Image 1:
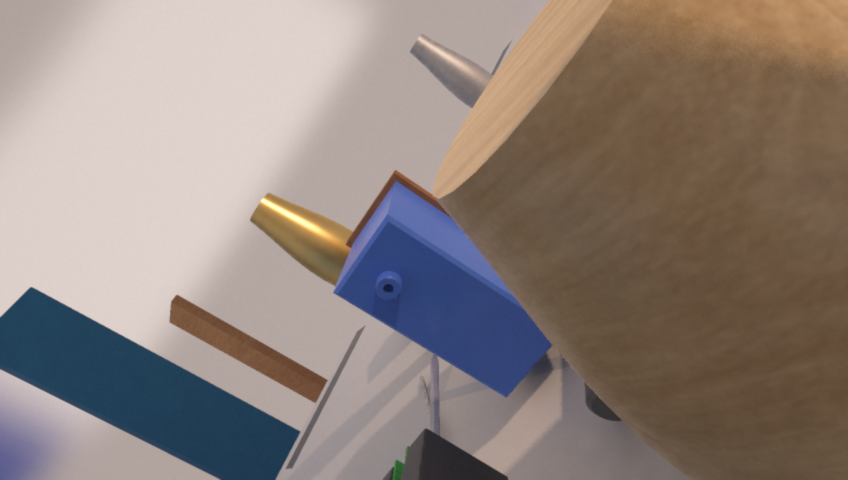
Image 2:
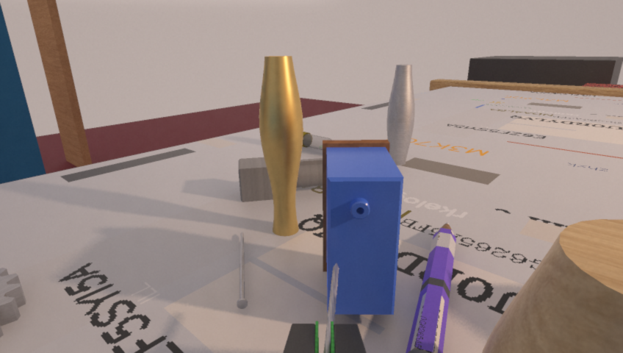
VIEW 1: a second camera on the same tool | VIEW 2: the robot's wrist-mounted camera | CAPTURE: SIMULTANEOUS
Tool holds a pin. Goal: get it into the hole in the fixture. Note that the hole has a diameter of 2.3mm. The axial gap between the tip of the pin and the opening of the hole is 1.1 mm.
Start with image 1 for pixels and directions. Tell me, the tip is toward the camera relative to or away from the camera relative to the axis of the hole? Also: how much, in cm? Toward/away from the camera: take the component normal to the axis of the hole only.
away, 1.48 cm
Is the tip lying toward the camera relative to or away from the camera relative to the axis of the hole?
away
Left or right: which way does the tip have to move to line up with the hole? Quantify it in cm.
left, 1.09 cm
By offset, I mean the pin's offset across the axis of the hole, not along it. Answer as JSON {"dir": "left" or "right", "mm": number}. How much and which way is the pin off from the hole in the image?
{"dir": "right", "mm": 10.9}
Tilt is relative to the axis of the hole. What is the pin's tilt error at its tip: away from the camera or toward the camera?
The tip is off by 6° toward the camera.
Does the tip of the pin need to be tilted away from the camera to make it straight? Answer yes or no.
yes
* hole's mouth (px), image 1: [388, 288]
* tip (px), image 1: [434, 353]
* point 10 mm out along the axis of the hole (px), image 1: [384, 309]
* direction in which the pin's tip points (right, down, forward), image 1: [0.01, -0.41, 0.91]
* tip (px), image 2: [336, 263]
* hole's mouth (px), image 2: [360, 210]
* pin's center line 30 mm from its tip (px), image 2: [328, 340]
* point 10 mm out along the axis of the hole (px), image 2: [363, 226]
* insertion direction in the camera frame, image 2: [0.02, -0.33, 0.94]
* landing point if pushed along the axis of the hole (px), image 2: [336, 261]
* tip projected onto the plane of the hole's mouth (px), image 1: [434, 350]
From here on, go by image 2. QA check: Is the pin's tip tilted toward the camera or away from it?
The tip is tilted 2° toward the camera.
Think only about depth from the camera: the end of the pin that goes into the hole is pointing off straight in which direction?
Toward the camera
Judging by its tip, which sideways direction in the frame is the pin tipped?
Right
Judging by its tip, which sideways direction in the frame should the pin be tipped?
Left
